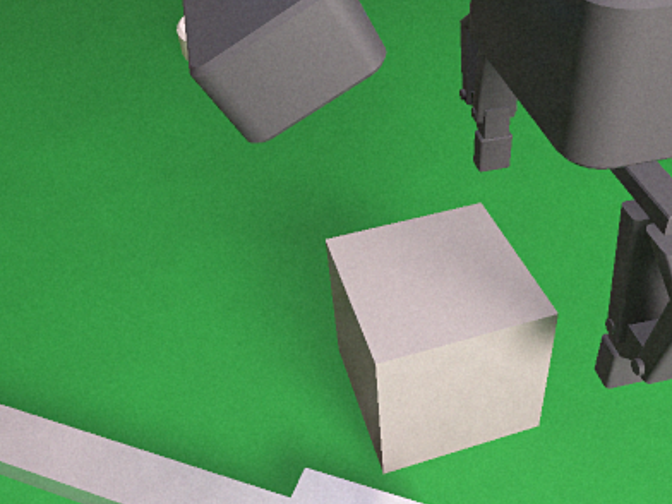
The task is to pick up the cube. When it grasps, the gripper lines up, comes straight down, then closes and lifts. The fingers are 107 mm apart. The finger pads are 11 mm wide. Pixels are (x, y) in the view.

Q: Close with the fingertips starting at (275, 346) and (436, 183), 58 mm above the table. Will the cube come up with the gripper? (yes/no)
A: no
